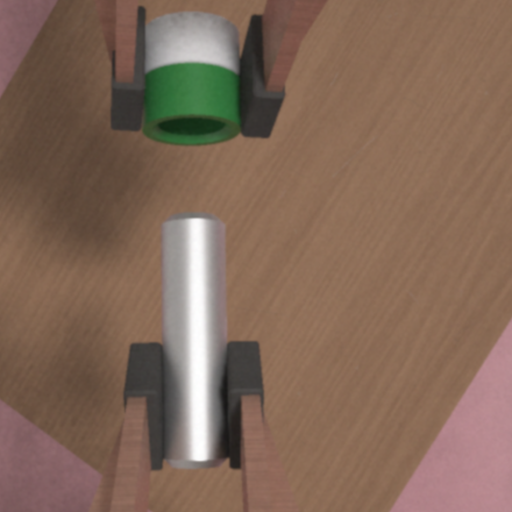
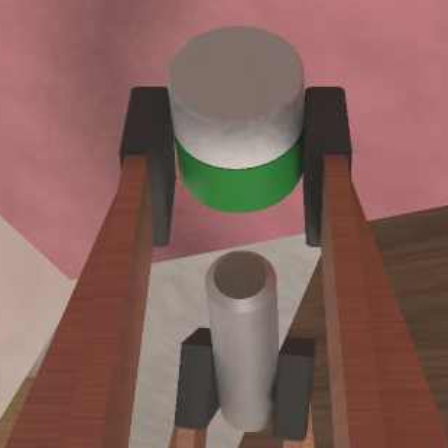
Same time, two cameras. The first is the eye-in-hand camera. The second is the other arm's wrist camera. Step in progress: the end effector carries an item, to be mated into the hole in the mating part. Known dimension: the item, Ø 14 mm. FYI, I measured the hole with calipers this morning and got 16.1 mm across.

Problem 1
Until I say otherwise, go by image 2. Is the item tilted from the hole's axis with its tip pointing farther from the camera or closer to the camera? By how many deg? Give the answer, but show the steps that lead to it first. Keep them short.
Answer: Tip at (240, 275)
50 mm back along its center line: (249, 398)
If it were straight, that would be at (249, 398)
The difference has a component of 0.2 px farther from the camera
At about 4.22 px/mm, that's 0.2 / 4.22 = 0.0 mm
Its back end leans asin(0.0 / 50) = 0° that way
Answer: 0 deg
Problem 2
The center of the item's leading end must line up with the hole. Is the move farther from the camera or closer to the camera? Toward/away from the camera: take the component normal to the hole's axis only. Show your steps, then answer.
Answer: Image 2: tip at (240, 275), hole at (241, 161)
Image 1: tip at (192, 217), hole at (191, 131)
Let g be the gap along the axis, d the offset away from image 2's camera, and s the offset to the right in image 2
s ≈ -1.7 mm
In image 2 it looks 21.7 mm out along the axis: 0.63 g - 0.78 d - 0.01 s = 21.7
In image 1 it looks 18.5 mm out along the axis: 0.95 g + 0.31 d + 0.06 s = 18.5
Solving: g = 22.7 mm, d = -9.5 mm
Answer: Farther
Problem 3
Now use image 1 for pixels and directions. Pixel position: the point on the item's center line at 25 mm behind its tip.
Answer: (194, 331)
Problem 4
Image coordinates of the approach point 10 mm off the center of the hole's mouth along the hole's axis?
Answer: (192, 172)
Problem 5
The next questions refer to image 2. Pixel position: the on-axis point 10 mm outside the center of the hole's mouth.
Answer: (243, 194)
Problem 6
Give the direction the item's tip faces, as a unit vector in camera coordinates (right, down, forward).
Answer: [-0.03, -0.73, -0.68]
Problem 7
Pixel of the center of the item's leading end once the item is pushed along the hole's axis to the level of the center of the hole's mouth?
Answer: (234, 204)
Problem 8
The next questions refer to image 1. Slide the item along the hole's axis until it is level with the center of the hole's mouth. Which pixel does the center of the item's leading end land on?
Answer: (191, 117)
